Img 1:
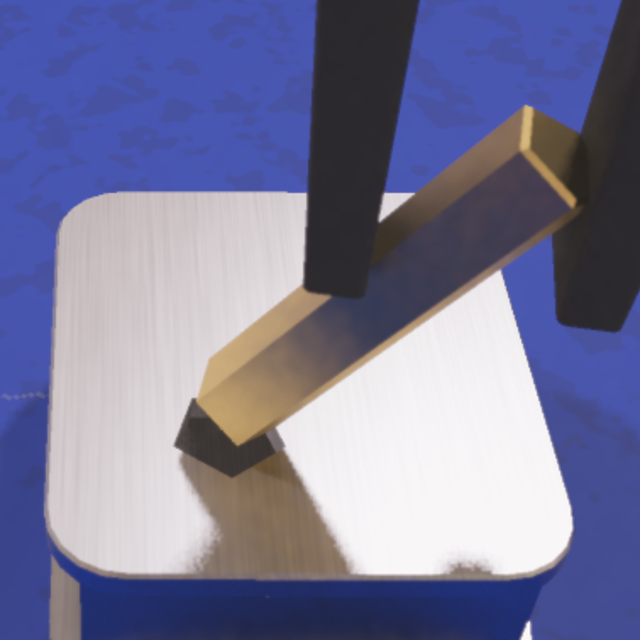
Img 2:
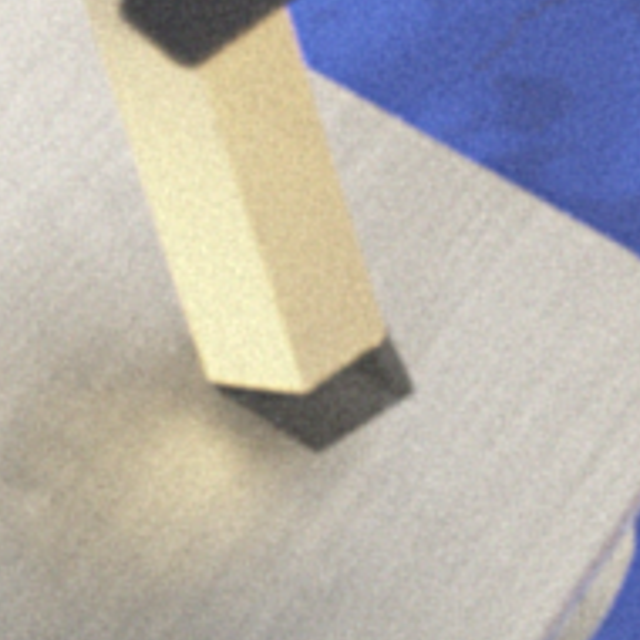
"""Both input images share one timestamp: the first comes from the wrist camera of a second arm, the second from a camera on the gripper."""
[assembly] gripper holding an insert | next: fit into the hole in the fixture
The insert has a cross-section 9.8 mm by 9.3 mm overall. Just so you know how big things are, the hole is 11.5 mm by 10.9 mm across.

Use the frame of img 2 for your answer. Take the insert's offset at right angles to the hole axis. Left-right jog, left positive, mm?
-0.8 mm

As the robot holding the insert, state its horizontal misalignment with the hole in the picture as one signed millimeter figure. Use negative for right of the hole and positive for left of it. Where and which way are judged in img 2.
+0.8 mm

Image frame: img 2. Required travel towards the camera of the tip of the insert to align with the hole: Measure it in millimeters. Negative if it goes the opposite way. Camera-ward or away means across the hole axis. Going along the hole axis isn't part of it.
-1.3

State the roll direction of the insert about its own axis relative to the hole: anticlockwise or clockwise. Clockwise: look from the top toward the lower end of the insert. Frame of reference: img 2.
Anticlockwise

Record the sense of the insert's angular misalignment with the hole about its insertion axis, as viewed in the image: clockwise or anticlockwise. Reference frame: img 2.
anticlockwise

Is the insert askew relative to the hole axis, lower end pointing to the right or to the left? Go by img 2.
Right

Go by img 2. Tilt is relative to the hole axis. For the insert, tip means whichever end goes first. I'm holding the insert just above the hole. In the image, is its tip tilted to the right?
Yes

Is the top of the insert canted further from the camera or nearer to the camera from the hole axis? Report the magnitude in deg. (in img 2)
23° further

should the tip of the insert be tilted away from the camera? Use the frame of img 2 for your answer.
yes
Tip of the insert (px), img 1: (232, 403)
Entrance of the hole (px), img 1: (228, 432)
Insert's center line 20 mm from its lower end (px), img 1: (364, 305)
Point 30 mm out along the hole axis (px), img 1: (251, 200)
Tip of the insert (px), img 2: (297, 348)
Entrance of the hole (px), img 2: (310, 359)
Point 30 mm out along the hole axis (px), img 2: (386, 10)
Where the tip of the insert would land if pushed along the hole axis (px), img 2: (291, 374)
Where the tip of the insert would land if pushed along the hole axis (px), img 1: (230, 421)

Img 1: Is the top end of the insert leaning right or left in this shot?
Right.

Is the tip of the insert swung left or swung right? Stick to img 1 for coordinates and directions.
It's swung left.
